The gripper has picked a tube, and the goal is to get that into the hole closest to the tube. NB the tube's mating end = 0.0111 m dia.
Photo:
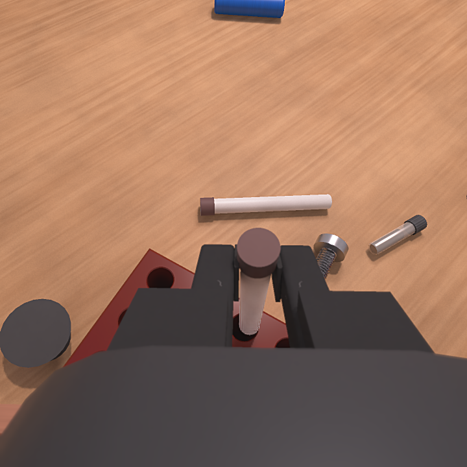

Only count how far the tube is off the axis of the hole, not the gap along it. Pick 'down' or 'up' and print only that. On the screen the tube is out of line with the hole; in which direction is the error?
up

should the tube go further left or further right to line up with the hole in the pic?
further left

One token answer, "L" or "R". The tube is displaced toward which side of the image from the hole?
R

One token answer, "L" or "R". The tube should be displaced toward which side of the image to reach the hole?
L

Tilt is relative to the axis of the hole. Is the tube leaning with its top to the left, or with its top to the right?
Top to the left

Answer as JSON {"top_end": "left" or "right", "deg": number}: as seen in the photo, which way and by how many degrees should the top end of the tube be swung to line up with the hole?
{"top_end": "right", "deg": 5}
